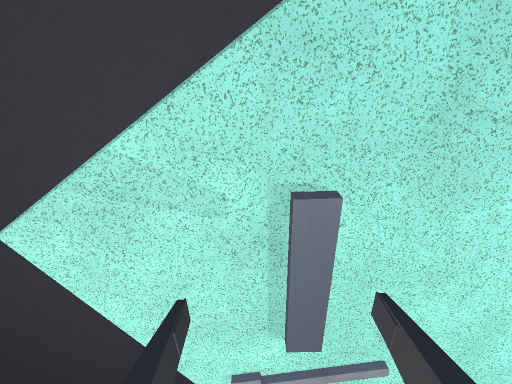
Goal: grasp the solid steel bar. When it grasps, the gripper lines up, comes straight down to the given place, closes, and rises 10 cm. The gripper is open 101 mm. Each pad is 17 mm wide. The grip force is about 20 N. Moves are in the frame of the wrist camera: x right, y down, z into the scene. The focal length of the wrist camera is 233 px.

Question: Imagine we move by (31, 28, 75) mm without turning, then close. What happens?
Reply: It's held firmly, and lifts cleanly.

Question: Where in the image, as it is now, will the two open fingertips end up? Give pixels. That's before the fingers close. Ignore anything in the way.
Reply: (249, 298) and (365, 294)

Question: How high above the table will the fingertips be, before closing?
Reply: 6 mm

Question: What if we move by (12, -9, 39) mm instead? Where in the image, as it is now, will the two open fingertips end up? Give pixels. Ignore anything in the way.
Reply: (220, 269) and (362, 264)

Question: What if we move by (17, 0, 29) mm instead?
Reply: (226, 287) and (377, 282)

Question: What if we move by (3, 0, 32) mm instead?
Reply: (207, 285) and (354, 280)
